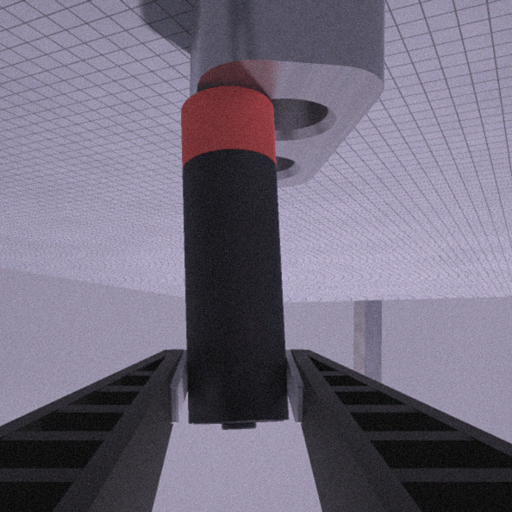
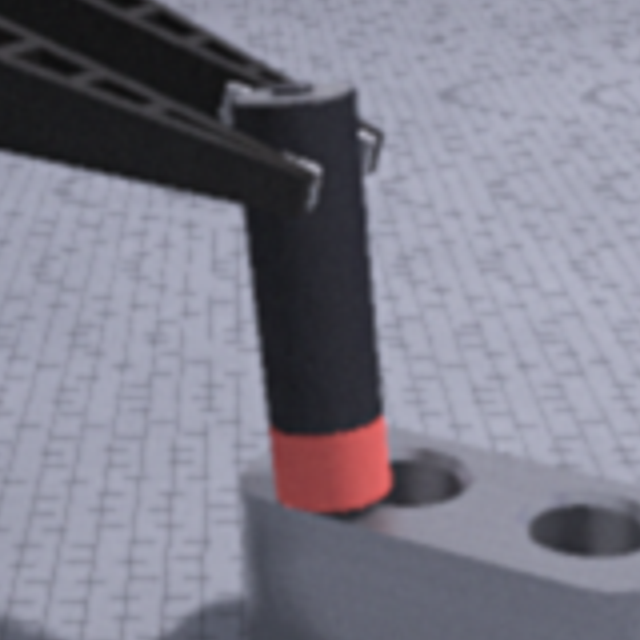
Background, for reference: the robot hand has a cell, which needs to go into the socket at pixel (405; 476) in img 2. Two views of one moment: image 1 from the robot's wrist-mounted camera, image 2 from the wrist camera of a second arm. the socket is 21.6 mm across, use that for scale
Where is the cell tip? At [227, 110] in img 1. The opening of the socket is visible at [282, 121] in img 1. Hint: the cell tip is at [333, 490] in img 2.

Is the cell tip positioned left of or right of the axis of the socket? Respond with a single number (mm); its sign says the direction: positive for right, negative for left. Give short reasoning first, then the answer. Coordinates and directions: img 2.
Leading end at [333, 490], socket at [405, 476]
Gap along the axis ≈ 1.4 mm
Pushed straight in, it lands at [333, 497]
Its miss has a component of 72.1 px left
Scale that way ≈ 5.37 px/mm
Offset = 72.1 / 5.37 = 13.4 mm
=> -13.4

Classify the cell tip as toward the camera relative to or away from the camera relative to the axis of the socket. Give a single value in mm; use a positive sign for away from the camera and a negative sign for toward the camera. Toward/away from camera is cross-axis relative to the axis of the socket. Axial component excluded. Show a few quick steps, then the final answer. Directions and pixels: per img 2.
Img 2: leading end at [333, 490], socket at [405, 476]
Img 1: leading end at [227, 110], socket at [282, 121]
Let g be the gap along the axis, d the offset away from img 2's camera, and s the offset to the right in img 2
s ≈ -13.4 mm
In img 2 it looks -2.9 mm out along the axis: 0.89 g + 0.45 d + 0.01 s = -2.9
In img 1 it looks -12.7 mm across the axis (right is positive): 0.95 d + 0.32 s = -12.7
Solving: g = 1.4 mm, d = -8.9 mm
=> -8.9

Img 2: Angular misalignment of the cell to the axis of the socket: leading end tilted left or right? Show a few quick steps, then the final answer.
Leading end at [333, 490]
50 mm back along its center line: [305, 216]
If it were straight, that would be at [330, 222]
The difference has a component of 26.0 px left
At about 5.97 px/mm, that's 26.0 / 5.97 = 4.4 mm
Its rear end leans asin(4.4 / 50) = 5° that way, so its leading end points right
=> Right

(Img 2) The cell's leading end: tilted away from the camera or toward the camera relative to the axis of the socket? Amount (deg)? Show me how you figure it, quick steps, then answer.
If it were straight, the cell would be seen about 63° from end-on
It's seen about 68° from end-on
Its rear end leans 68 - 63 = 5° away from the camera, so its leading end points toward the camera
=> 5° toward
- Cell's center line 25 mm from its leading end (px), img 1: [231, 216]
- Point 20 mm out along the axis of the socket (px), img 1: [281, 203]
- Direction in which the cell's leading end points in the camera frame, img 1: [-0.04, -0.99, 0.15]
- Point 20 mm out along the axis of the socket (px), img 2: [407, 377]
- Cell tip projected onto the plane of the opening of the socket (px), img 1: [227, 105]

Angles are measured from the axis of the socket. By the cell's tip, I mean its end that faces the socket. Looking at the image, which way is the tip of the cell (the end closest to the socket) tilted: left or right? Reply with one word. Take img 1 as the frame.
left

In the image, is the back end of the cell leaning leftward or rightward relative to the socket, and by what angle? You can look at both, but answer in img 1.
Rightward, 3°
